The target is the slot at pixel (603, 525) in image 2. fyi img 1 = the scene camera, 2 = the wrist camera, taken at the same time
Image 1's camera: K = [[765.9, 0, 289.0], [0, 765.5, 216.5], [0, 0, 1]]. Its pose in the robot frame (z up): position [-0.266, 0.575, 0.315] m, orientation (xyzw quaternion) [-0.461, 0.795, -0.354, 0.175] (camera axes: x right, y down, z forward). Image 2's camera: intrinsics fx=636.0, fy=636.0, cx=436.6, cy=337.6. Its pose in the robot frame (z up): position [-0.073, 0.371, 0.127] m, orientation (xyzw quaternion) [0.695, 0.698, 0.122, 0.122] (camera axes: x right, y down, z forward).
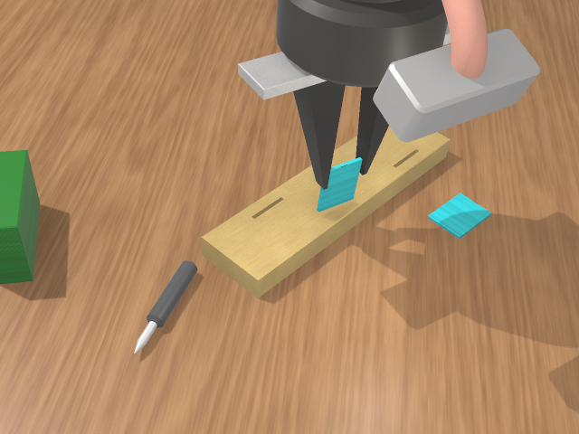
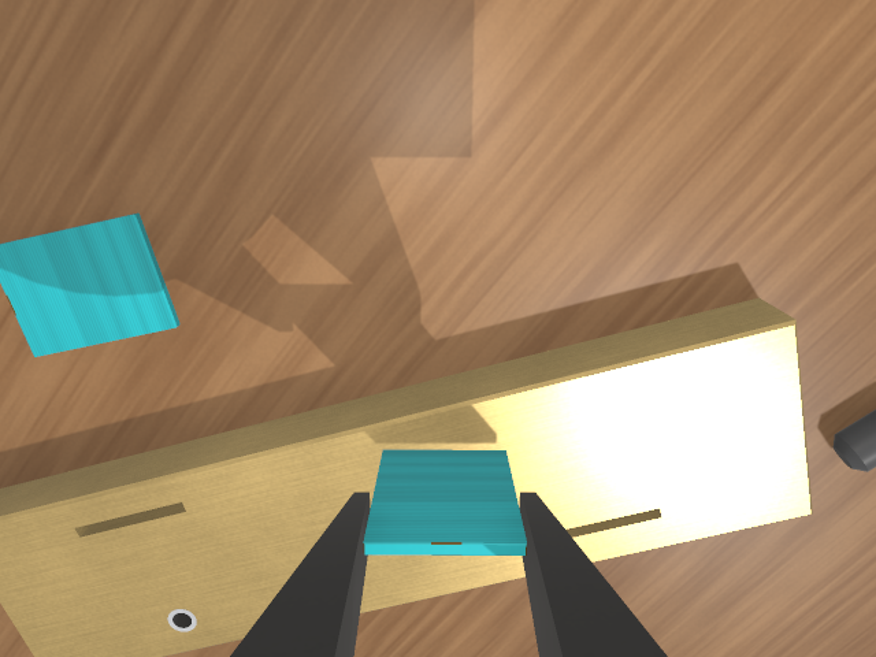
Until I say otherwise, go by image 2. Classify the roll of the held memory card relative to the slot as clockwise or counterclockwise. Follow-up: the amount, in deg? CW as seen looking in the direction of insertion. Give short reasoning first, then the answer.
Across its leading end, its midline runs from (382, 454) to (505, 454)
Matched to the slot, that would run from (385, 469) to (504, 439)
So it's rolled about 15° clockwise
=> clockwise, 15°
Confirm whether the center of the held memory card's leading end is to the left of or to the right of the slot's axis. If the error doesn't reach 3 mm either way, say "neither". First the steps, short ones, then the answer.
Leading end at (444, 454), slot at (603, 525)
Gap along the axis ≈ 3.2 mm
Pushed straight in, it lands at (444, 446)
Its miss has a component of 136.5 px left
Scale that way ≈ 4.9 px/mm
Offset = 136.5 / 4.9 = 27.9 mm
=> left
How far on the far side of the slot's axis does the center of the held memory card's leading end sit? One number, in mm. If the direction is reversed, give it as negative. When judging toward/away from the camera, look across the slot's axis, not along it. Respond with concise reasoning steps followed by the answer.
Image 2: leading end at (444, 454), slot at (603, 525)
Image 1: leading end at (335, 204), slot at (268, 207)
Let g be the gap along the axis, d the offset away from image 2's camera, and s the offset to the right in image 2
s ≈ -27.9 mm
In image 2 it looks -21.8 mm out along the axis: 0.62 g + 0.77 d + 0.12 s = -21.8
In image 1 it looks 38.4 mm across the axis (right is positive): -0.71 d - 0.7 s = 38.4
Solving: g = 3.2 mm, d = -26.6 mm
=> -26.6
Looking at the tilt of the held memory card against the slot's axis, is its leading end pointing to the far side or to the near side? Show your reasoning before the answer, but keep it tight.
Leading end at (444, 454)
30 mm back along its center line: (445, 542)
If it were straight, that would be at (446, 556)
The difference has a component of 13.8 px to the near side
At about 5.58 px/mm, that's 13.8 / 5.58 = 2.5 mm
Its rear end leans asin(2.5 / 30) = 5° that way, so its leading end points to the far side
=> far side
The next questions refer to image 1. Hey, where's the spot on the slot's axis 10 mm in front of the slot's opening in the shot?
(268, 194)
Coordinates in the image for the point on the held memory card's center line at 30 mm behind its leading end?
(342, 167)
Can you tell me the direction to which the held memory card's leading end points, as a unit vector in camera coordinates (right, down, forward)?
[-0.10, 0.67, 0.73]
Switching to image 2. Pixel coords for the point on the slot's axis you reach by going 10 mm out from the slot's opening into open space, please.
(615, 557)
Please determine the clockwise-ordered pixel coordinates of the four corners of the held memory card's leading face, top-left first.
(382, 449), (506, 449), (505, 459), (383, 459)
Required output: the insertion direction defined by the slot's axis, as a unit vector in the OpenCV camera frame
[0.00, -0.34, 0.94]
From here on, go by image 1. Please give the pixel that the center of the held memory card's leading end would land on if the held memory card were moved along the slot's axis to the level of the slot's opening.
(334, 208)
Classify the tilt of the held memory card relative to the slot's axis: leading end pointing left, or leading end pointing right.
left
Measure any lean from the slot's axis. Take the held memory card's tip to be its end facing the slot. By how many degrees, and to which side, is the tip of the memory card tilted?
3° to the left
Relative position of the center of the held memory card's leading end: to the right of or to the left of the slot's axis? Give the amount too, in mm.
right, 38.3 mm
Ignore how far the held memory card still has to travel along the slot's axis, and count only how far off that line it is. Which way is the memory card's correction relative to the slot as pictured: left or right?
Left
